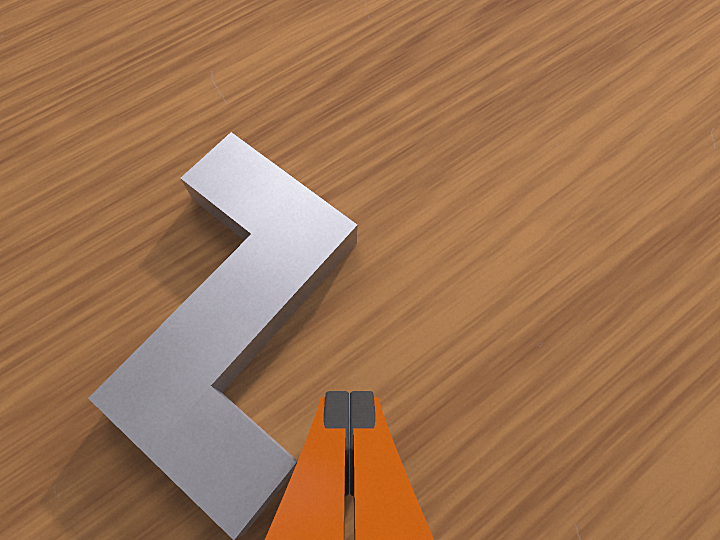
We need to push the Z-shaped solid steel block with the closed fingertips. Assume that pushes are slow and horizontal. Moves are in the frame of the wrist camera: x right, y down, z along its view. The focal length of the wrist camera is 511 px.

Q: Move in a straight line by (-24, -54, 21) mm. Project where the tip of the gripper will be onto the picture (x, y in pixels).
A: (269, 212)

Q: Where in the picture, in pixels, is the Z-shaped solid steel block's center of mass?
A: (237, 312)

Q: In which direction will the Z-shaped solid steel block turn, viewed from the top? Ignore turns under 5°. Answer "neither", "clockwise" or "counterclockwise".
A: counterclockwise
